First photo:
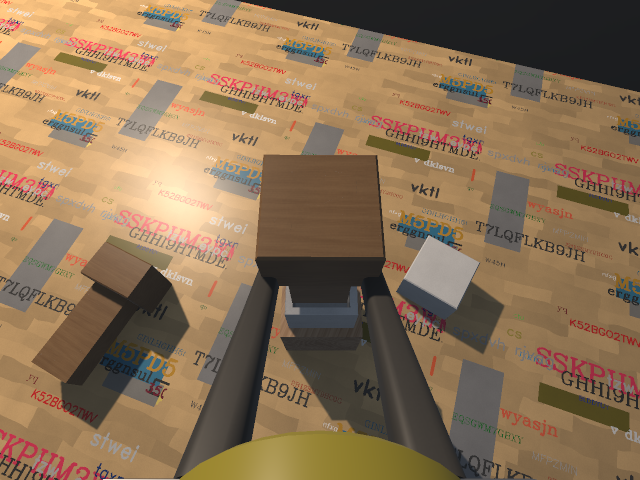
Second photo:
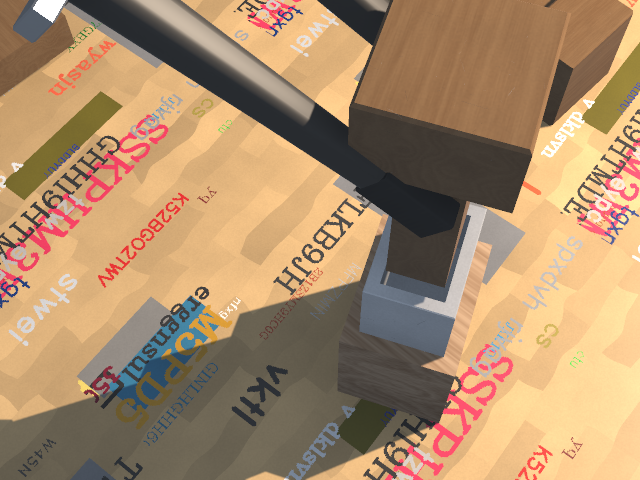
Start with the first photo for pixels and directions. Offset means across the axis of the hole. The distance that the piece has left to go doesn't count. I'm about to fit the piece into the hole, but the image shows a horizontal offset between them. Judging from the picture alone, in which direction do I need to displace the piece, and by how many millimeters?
Right, 1 mm.
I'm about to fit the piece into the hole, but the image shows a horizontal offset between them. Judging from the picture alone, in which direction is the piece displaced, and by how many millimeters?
Left, 1 mm.
